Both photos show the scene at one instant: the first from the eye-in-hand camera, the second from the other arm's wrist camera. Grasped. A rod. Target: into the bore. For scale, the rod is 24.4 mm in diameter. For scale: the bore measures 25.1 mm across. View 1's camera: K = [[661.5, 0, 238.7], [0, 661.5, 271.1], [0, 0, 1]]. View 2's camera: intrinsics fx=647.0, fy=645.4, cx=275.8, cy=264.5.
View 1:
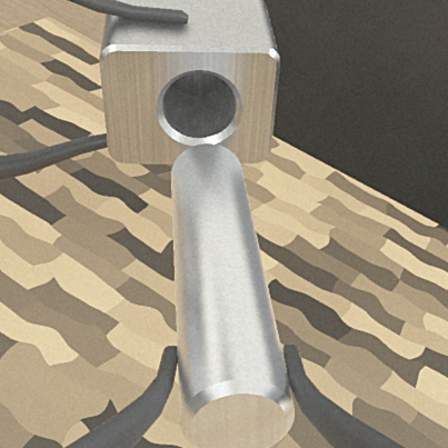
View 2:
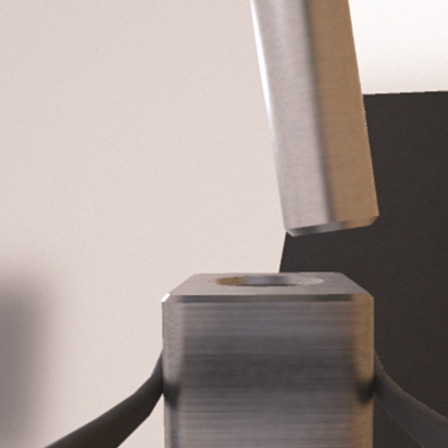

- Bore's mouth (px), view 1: (199, 109)
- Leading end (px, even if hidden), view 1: (206, 173)
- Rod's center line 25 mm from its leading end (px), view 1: (211, 211)
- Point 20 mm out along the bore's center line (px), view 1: (202, 143)
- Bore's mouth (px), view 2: (265, 280)
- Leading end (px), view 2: (332, 230)
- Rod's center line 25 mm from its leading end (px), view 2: (318, 132)
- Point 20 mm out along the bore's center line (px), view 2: (265, 201)
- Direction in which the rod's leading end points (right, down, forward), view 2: [0.15, 0.99, 0.06]
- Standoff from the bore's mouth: 12.6 mm
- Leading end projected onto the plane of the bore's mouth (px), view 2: (332, 279)
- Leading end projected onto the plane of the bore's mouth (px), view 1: (205, 152)
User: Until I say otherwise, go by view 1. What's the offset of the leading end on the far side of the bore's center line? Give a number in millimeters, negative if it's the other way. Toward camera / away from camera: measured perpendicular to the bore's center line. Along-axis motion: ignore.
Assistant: 17.1
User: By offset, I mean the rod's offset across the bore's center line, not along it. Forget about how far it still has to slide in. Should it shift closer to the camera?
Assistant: Yes
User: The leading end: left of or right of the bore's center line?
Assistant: Right
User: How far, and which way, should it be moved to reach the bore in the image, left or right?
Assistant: 0.8 mm left
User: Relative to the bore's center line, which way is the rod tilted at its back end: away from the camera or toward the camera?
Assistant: Toward
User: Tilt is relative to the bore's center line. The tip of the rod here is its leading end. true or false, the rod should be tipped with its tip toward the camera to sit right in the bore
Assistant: true
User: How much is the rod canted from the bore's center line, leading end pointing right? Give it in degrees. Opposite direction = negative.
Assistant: -1
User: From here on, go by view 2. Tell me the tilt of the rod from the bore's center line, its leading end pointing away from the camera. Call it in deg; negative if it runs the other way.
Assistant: 0
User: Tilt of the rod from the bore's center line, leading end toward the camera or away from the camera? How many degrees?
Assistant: 0 degrees
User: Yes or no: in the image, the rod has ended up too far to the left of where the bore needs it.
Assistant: No
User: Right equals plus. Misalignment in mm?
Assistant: 16.9 mm
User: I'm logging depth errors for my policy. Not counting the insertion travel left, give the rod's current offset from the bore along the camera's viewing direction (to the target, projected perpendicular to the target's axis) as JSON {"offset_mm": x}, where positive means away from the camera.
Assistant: {"offset_mm": 3.0}
